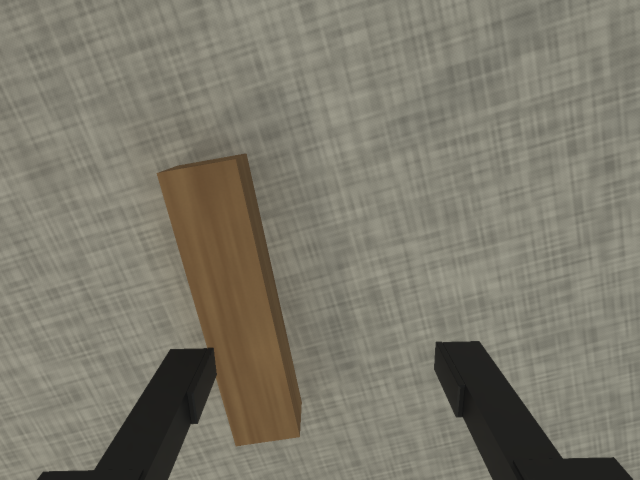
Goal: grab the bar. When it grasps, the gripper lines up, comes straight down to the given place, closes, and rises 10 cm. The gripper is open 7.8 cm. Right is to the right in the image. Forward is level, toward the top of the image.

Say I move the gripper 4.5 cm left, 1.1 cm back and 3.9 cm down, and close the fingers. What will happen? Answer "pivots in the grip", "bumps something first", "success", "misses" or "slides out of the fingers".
misses
